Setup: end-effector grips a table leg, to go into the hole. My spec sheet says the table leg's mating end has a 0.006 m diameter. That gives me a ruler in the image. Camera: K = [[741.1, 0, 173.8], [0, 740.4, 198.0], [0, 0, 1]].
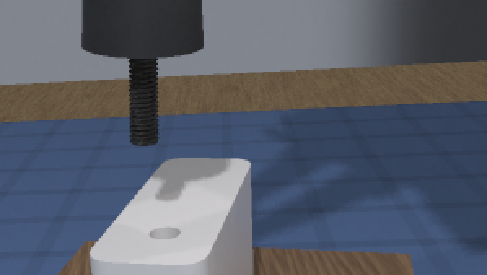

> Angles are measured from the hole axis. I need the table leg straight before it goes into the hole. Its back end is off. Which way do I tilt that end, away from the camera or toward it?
Away from the camera.
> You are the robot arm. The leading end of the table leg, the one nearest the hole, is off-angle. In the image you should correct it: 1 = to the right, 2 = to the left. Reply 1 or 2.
1
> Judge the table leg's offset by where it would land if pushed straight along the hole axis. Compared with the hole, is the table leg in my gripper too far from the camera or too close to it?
It's too close to the camera.
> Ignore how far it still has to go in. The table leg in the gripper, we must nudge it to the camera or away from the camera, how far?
Away from the camera, 3.4 mm.
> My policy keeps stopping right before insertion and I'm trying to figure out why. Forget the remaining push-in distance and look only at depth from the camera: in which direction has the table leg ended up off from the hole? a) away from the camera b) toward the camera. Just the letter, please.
b
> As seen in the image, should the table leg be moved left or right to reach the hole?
Right
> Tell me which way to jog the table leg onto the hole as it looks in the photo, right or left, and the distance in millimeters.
Right, 2.9 millimeters
